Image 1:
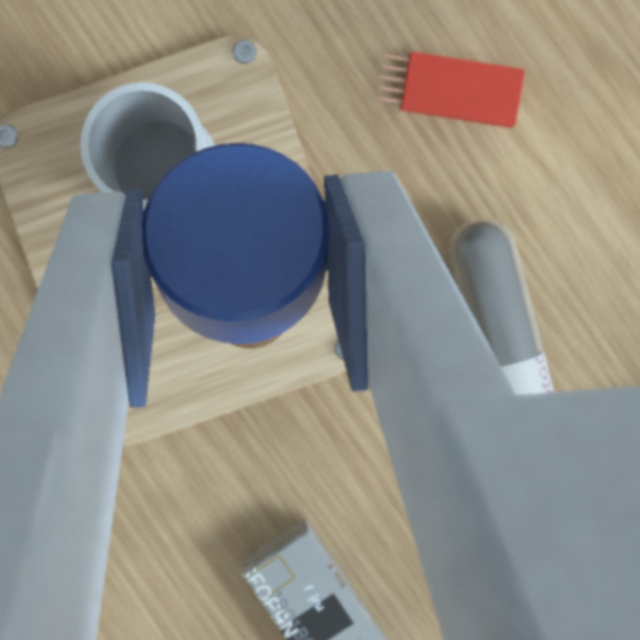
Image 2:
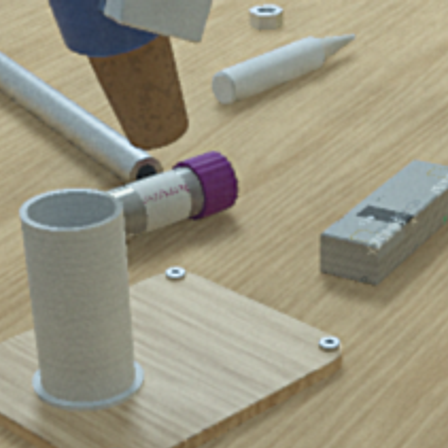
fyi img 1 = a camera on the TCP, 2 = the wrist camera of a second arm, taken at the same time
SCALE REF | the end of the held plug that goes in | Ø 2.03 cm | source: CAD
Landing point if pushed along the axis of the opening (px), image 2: (160, 155)
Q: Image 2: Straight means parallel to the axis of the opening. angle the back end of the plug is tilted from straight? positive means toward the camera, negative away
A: +10°
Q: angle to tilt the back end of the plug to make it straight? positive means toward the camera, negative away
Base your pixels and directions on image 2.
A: -10°
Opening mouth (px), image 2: (71, 209)
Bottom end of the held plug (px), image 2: (158, 131)
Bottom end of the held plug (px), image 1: (250, 307)
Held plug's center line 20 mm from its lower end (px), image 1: (244, 277)
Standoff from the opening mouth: 6.3 mm
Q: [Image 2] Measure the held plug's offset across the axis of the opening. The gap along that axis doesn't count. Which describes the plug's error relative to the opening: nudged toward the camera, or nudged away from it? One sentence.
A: It's nudged away from the camera.
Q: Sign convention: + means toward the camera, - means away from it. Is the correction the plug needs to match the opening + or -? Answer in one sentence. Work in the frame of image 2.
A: The correction is +.
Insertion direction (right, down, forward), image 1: [0.01, -0.06, 1.00]
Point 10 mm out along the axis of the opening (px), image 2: (67, 168)
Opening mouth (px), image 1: (142, 145)
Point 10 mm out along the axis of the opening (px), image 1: (137, 139)
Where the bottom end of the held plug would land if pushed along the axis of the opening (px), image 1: (249, 306)
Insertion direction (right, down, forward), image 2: [0.00, 0.81, 0.58]
